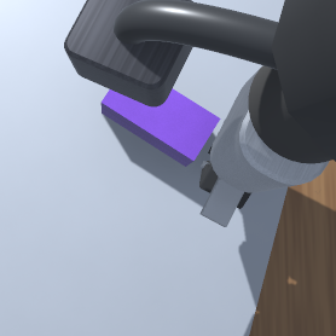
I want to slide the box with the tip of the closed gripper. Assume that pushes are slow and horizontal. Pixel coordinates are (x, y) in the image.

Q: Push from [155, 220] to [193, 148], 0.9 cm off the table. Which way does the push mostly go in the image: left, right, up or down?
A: up

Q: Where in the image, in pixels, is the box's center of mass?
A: [158, 115]

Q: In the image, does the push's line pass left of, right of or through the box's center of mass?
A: Right of it

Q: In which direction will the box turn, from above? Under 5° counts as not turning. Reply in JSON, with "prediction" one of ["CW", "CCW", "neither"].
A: {"prediction": "CCW"}
